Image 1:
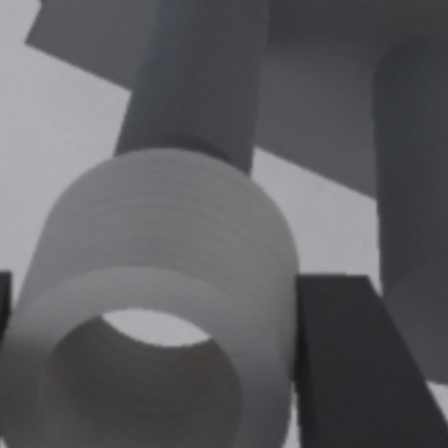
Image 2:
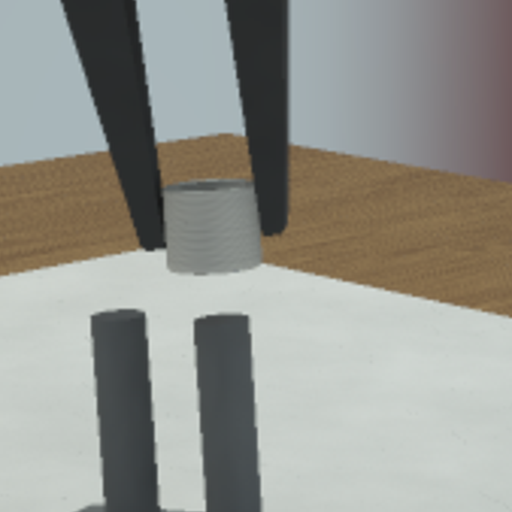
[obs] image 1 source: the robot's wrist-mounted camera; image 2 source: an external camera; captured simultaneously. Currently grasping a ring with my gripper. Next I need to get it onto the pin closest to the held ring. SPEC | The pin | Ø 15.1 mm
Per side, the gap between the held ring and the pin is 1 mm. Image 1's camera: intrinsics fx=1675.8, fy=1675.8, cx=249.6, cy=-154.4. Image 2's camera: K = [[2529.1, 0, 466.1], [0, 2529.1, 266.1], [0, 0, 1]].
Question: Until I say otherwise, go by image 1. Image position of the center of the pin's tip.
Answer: [175, 200]
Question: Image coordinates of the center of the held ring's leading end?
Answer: [168, 267]
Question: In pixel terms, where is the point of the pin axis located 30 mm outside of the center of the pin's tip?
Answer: [142, 365]
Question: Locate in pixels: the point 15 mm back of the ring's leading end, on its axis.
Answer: [149, 355]
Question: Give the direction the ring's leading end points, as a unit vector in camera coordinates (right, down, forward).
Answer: [0.06, -0.27, 0.96]
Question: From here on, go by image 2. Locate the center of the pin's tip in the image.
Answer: [221, 319]
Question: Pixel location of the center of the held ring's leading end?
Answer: [214, 266]
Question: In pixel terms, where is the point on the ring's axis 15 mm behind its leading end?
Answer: [211, 210]
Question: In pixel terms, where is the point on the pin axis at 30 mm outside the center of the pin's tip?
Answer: [213, 208]
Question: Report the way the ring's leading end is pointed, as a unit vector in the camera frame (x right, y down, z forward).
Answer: [0.04, 0.98, 0.18]
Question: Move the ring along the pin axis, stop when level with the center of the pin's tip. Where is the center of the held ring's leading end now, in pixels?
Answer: [218, 320]
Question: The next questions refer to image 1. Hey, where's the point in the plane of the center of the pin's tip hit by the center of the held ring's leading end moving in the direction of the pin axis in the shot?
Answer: [182, 194]
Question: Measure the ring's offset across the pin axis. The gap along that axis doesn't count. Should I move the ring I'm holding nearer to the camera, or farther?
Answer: I should move it farther.
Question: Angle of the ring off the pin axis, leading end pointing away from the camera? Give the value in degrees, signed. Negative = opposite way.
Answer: 0
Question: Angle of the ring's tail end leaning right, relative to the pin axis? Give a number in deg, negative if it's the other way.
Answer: 0
